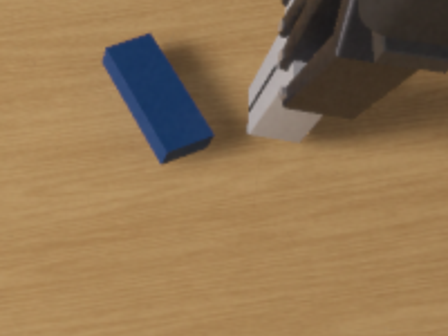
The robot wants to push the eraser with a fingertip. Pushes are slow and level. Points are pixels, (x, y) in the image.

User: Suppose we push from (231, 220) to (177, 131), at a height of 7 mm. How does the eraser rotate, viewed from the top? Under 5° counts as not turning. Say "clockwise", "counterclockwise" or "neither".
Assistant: neither
